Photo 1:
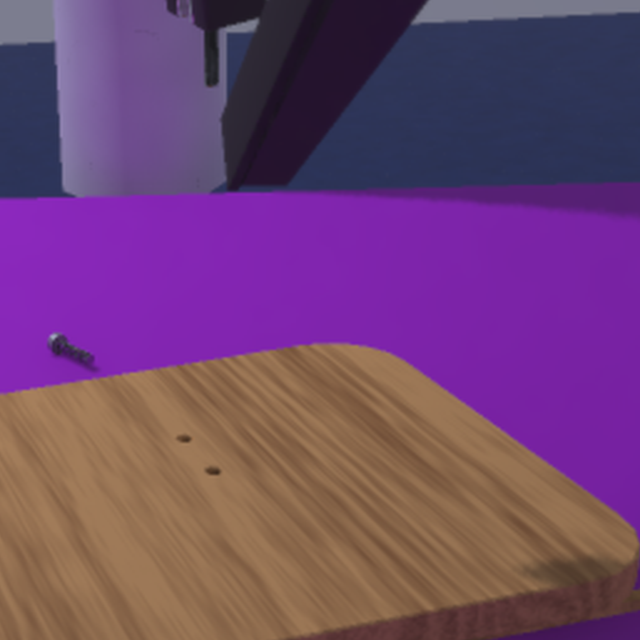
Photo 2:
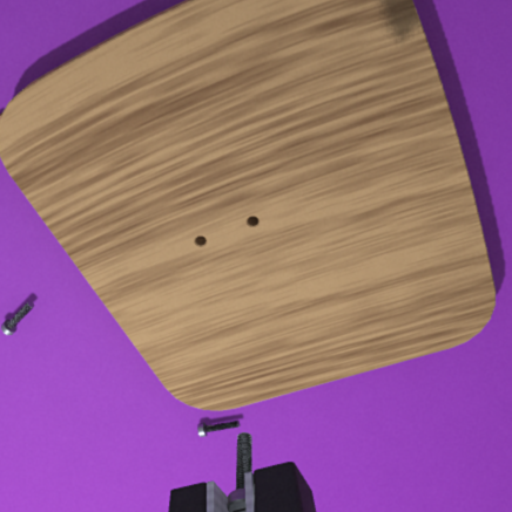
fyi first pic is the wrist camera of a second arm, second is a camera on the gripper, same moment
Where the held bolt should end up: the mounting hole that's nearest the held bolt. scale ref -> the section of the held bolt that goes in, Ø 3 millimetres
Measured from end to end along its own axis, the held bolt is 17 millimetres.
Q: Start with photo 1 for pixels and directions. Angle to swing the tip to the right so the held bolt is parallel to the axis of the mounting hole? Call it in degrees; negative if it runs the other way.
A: 0
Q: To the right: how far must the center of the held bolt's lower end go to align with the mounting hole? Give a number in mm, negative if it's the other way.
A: 0
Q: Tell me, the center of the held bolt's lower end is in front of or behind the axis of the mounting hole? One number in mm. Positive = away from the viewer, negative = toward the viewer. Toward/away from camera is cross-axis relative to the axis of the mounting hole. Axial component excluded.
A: 0
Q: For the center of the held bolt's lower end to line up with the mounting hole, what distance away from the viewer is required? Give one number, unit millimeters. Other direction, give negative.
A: 0
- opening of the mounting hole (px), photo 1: (213, 470)
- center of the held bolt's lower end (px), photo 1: (211, 85)
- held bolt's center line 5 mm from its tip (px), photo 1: (211, 59)
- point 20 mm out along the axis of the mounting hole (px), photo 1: (213, 386)
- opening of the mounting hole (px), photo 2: (253, 221)
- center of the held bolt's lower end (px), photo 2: (244, 436)
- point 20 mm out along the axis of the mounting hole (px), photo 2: (251, 257)
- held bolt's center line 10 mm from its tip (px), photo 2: (244, 478)
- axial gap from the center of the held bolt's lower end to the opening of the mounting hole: 84 mm
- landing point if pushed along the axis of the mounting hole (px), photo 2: (253, 221)
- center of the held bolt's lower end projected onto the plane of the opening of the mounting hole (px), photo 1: (213, 470)
